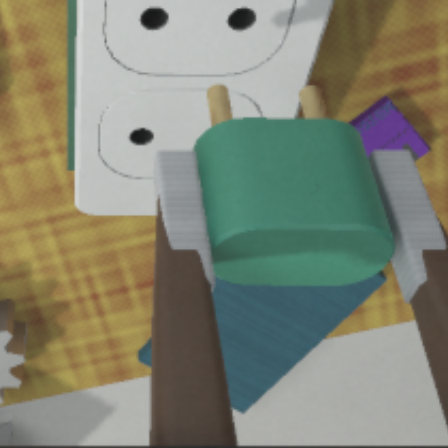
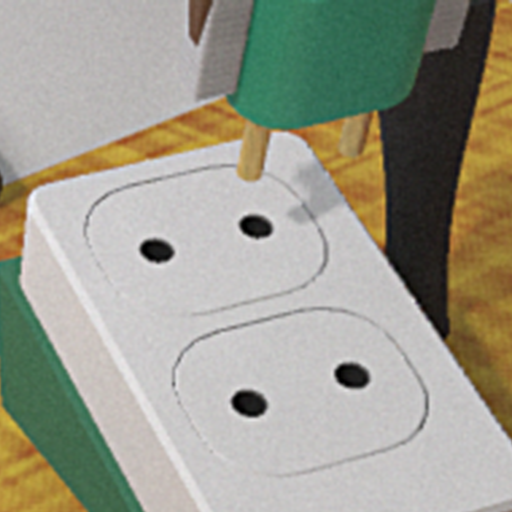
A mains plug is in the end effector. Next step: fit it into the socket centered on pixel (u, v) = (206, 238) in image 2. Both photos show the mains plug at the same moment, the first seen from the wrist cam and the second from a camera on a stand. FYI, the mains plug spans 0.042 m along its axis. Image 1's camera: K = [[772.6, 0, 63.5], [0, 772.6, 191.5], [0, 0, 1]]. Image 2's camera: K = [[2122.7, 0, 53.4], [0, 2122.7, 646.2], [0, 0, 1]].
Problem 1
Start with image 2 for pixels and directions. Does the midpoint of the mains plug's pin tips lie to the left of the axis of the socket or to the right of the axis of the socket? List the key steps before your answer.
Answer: Tip at (300, 162), socket at (206, 238)
Gap along the axis ≈ 17.9 mm
Pushed straight in, it lands at (281, 241)
Its miss has a component of 73.6 px to the right
Scale that way ≈ 5.81 px/mm
Offset = 73.6 / 5.81 = 12.7 mm
Final answer: Right
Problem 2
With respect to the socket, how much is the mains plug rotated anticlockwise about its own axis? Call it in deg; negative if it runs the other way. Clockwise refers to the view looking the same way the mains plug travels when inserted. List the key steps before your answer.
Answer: Across its tip, its midline runs from (237, 177) to (361, 147)
Matched to the socket, that would run from (237, 177) to (361, 147)
So it's rolled about 0°
Final answer: 0
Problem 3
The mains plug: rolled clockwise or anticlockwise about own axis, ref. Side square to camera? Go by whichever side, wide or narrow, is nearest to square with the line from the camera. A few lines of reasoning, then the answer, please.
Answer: Across its tip, its midline runs from (237, 177) to (361, 147)
Square to the camera, that would run from (231, 148) to (368, 177)
So it's rolled about 35° anticlockwise
Final answer: Anticlockwise
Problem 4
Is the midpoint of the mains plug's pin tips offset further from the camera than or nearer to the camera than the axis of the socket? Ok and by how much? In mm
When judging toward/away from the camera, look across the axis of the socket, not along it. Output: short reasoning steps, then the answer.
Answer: Image 2: tip at (300, 162), socket at (206, 238)
Image 1: tip at (263, 91), socket at (198, 19)
Let g be the gap along the axis, d the offset away from image 2's camera, and s the offset to the right in image 2
s ≈ 12.7 mm
In image 2 it looks 14.9 mm out along the axis: 0.73 g + 0.68 d - 0.02 s = 14.9
In image 1 it looks 17.0 mm out along the axis: 0.61 g - 0.51 d + 0.6 s = 17.0
Solving: g = 17.9 mm, d = 3.0 mm
Final answer: Further, 3.0 mm
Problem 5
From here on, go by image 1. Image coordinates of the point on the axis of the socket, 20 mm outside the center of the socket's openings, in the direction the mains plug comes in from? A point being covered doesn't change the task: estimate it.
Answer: (208, 80)
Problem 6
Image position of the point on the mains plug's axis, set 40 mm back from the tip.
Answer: (297, 248)
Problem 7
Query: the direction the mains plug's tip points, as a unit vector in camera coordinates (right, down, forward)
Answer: [0.02, -0.76, 0.64]
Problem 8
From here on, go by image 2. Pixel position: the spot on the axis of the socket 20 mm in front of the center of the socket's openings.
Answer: (224, 149)
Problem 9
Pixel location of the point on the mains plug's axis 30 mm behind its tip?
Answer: (333, 16)
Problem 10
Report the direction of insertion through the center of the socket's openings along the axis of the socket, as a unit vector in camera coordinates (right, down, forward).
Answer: [-0.08, 0.57, 0.82]
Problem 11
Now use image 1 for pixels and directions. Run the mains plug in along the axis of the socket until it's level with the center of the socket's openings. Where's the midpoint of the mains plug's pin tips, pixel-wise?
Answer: (250, 36)
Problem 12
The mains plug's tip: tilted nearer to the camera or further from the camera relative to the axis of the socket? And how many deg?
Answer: 0°
